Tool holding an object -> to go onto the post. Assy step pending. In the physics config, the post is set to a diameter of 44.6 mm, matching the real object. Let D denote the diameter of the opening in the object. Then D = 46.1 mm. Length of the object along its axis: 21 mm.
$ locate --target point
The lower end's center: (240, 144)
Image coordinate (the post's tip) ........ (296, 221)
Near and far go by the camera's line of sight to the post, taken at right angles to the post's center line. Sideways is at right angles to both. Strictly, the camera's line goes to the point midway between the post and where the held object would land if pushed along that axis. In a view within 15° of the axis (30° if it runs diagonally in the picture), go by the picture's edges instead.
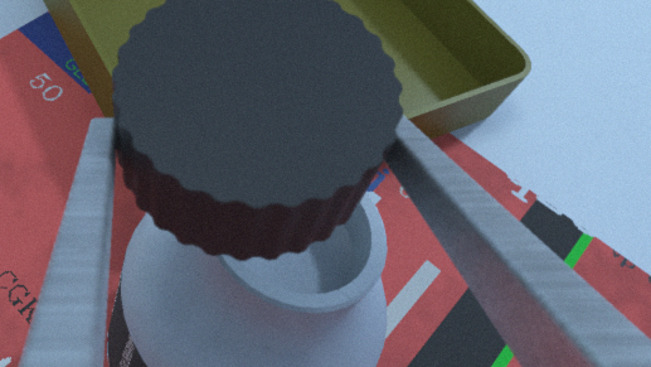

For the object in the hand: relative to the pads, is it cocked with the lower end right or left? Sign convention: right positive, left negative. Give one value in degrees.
0
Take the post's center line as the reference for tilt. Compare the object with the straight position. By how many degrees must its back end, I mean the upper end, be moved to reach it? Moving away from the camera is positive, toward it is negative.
+6°
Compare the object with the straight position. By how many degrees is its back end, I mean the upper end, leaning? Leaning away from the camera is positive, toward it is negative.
-6°
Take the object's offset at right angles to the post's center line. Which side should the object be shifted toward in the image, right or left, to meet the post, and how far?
Right, 18 mm
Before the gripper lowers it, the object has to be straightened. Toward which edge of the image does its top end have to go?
Right
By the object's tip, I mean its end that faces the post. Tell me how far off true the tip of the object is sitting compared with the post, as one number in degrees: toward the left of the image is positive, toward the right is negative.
-5°
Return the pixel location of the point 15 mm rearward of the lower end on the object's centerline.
(249, 101)
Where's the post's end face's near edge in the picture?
(261, 292)
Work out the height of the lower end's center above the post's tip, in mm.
29
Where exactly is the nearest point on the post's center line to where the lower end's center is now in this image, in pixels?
(339, 155)
